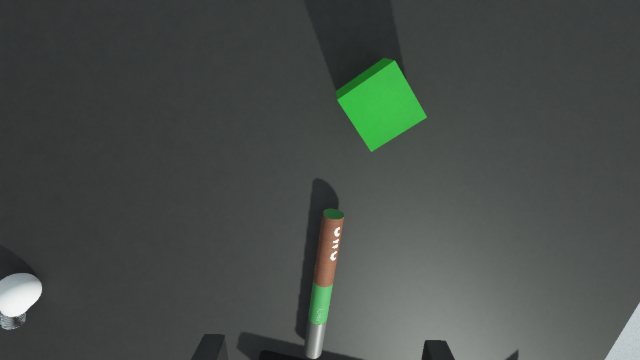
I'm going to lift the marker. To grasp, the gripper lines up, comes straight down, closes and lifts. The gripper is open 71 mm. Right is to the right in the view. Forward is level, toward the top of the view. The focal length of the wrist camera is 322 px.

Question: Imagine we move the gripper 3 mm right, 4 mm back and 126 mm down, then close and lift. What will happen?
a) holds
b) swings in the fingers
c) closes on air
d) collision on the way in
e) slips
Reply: a

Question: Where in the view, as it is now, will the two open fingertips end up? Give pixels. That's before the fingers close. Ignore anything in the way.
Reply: [282, 208] and [379, 210]

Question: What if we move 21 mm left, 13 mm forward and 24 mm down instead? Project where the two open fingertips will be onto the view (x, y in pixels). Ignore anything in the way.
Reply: [190, 284] and [358, 288]

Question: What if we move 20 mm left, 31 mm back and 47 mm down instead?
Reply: [222, 319] and [353, 323]

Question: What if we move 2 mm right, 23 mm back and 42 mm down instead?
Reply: [260, 315] and [397, 319]
